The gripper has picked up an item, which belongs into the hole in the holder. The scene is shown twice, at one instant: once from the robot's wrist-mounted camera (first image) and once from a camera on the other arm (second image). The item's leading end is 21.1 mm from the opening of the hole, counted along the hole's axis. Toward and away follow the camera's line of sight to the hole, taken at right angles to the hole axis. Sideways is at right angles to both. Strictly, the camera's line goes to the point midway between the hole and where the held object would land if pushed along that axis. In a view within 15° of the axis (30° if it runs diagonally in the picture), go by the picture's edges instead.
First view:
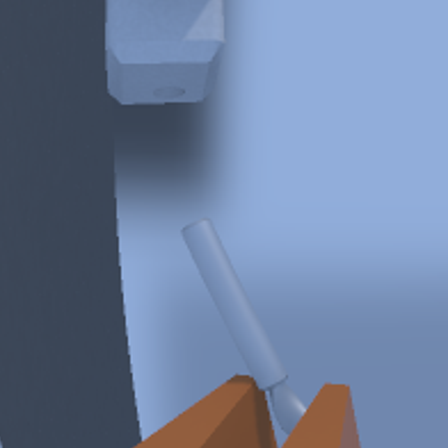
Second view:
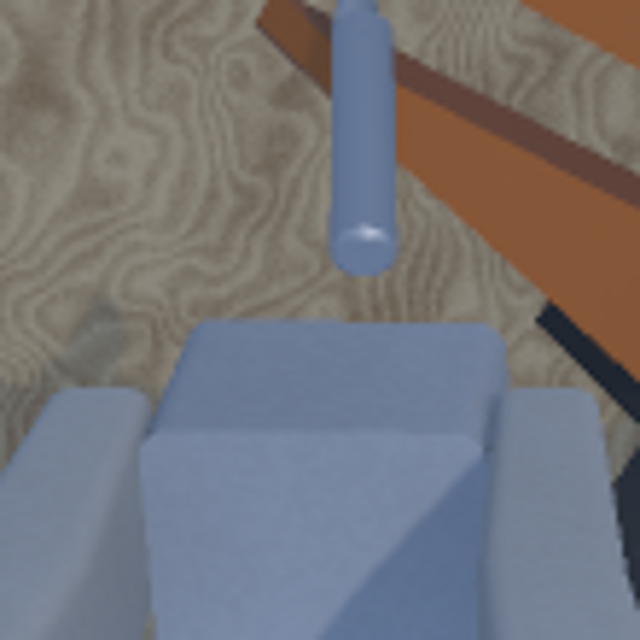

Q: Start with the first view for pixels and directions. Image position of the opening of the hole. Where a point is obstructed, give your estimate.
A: (168, 92)
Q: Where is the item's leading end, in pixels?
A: (194, 222)
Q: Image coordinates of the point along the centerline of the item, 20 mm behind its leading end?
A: (254, 346)
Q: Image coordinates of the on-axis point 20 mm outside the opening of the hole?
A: (178, 219)
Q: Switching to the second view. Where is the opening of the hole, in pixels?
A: (300, 414)
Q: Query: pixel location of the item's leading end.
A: (363, 256)
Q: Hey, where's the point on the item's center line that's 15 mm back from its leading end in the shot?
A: (362, 123)
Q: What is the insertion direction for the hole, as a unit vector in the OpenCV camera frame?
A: [-0.03, 0.43, -0.90]
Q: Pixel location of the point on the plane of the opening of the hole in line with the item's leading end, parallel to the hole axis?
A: (324, 384)
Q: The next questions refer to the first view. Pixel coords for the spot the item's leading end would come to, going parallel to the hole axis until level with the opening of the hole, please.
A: (183, 88)
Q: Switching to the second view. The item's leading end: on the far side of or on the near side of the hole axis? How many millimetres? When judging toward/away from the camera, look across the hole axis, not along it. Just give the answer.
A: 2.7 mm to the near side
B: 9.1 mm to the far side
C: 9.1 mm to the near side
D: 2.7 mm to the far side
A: A
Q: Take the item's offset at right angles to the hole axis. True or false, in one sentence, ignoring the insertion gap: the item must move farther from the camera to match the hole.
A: True, it must move farther from the camera.
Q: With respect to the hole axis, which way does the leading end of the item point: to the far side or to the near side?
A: Far side
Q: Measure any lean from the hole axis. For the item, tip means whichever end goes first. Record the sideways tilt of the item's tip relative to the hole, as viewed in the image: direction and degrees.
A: Right, 12°
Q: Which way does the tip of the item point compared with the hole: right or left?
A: Right
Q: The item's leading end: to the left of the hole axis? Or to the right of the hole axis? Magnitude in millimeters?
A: Right, 1.0 mm
